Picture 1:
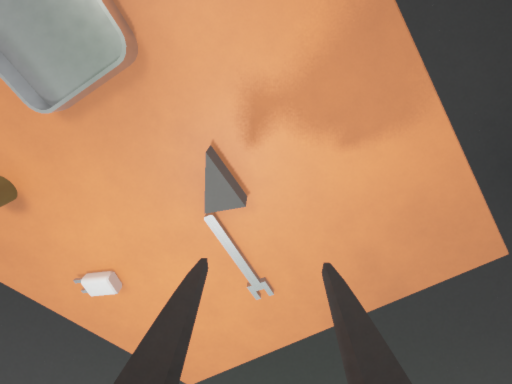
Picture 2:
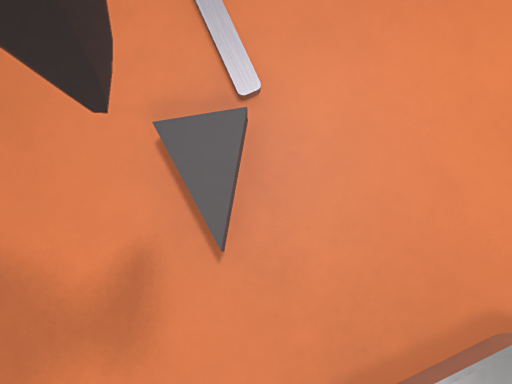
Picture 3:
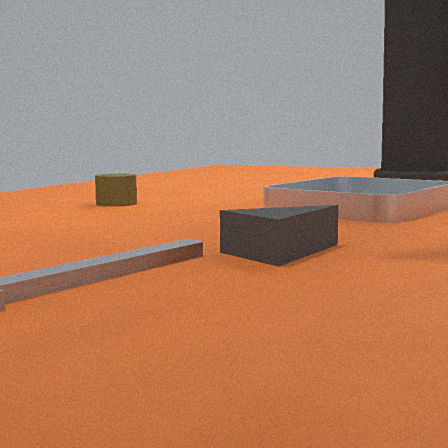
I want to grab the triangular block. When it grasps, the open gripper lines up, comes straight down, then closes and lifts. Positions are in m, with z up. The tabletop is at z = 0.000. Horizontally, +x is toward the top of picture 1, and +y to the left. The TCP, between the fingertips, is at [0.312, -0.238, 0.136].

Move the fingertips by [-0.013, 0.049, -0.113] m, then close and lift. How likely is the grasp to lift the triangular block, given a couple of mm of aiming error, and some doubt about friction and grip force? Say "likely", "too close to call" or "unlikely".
too close to call

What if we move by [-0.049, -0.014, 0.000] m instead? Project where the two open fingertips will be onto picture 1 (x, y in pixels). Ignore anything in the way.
[232, 313] and [332, 317]

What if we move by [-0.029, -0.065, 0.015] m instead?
[310, 317] and [428, 322]

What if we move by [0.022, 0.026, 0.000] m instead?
[159, 233] and [281, 237]

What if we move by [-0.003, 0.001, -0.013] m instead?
[210, 252] and [316, 256]

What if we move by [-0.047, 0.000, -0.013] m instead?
[217, 294] and [310, 298]

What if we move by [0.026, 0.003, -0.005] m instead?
[199, 224] and [320, 228]

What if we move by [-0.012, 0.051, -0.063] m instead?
[168, 218] and [248, 221]

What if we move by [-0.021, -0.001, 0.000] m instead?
[212, 285] and [320, 289]
